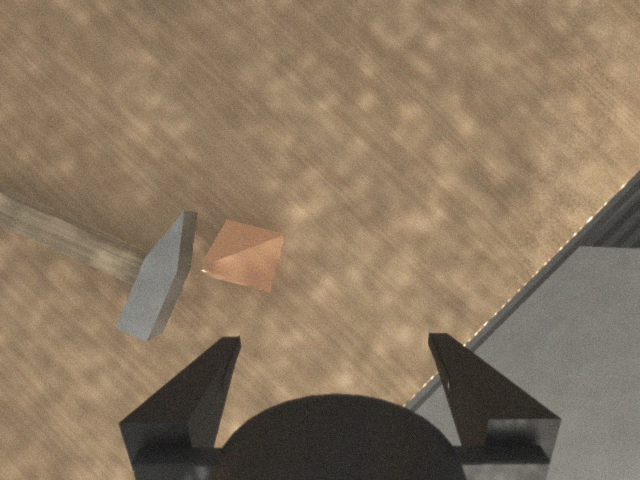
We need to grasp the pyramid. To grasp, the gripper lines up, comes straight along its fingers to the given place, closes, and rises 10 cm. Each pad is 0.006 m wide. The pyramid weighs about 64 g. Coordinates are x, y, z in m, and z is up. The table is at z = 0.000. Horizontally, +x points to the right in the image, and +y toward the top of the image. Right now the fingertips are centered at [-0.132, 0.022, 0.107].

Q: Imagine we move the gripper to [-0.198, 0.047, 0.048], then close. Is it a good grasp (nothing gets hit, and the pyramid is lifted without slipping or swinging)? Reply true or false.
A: true

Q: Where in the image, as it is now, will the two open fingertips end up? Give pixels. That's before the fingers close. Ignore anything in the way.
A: [160, 273] and [295, 270]

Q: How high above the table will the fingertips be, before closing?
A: 0.048 m

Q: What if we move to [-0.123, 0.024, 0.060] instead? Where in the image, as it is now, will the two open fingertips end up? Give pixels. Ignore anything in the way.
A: [274, 315] and [420, 312]

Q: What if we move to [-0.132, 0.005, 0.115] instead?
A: [236, 387] and [433, 384]

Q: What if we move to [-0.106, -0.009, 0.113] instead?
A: [296, 416] and [493, 414]
